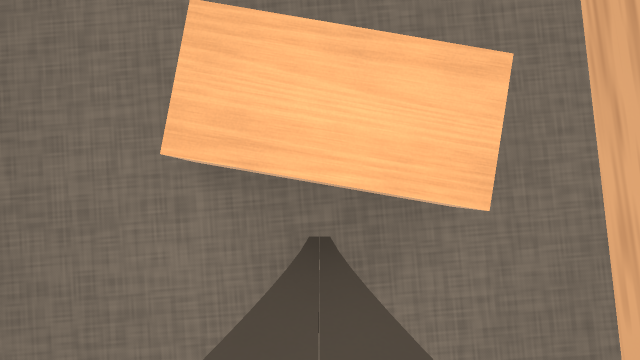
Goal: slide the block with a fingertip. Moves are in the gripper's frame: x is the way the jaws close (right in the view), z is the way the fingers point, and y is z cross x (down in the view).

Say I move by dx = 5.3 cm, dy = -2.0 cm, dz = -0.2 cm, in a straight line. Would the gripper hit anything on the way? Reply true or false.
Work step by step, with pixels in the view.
Path of the gripper's tip: (319, 252) to (488, 204)
Height above the table: 0.7 cm to 1.8 cm
After 3.9 cm, a finger hits the block at (447, 203).
Answer: true

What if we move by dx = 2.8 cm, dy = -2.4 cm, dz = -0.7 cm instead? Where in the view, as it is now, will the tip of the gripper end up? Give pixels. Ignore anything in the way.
(417, 201)

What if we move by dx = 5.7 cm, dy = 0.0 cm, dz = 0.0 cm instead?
(484, 253)
